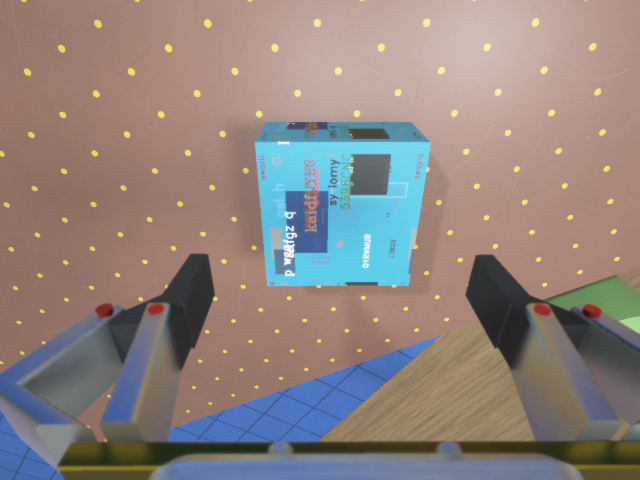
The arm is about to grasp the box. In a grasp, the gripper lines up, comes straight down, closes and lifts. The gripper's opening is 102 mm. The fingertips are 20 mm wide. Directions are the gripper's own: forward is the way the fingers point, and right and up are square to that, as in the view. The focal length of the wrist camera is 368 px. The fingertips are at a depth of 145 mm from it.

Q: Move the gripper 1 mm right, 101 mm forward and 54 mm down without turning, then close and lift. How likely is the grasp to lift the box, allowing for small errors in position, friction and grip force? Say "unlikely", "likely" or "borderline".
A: borderline

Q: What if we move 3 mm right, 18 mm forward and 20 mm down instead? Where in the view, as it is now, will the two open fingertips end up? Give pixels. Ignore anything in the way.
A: (233, 286) and (453, 287)

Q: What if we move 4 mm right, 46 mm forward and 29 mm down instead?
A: (247, 269) and (435, 269)

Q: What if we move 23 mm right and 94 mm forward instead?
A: (286, 185) and (451, 186)

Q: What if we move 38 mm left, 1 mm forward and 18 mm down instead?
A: (127, 309) and (370, 309)
